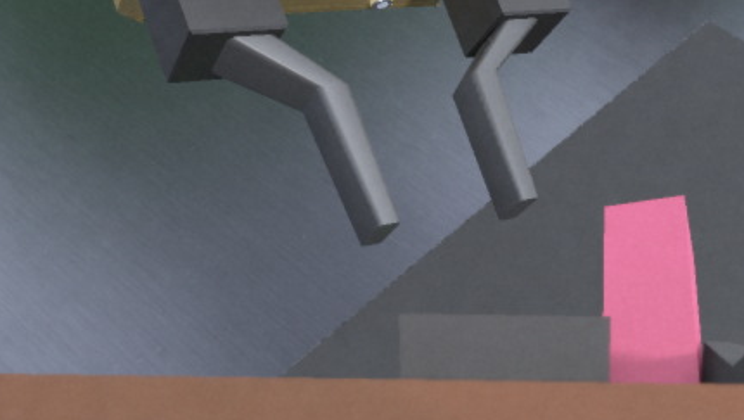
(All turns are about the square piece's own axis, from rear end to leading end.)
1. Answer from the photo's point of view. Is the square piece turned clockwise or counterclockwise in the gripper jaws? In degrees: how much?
Counterclockwise, 11°
